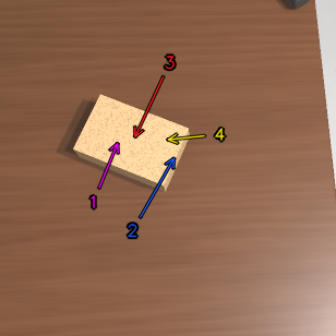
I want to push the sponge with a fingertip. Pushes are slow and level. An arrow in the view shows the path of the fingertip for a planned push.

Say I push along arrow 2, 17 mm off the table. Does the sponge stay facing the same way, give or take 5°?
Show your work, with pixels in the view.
The push goes from (140, 217) to (173, 158).
In the view, it goes mostly up.
The center of mass is at (132, 143).
The push's line passes right of the center of mass.
Pushing up, right of the center of mass, turns it counterclockwise.
Answer: No.
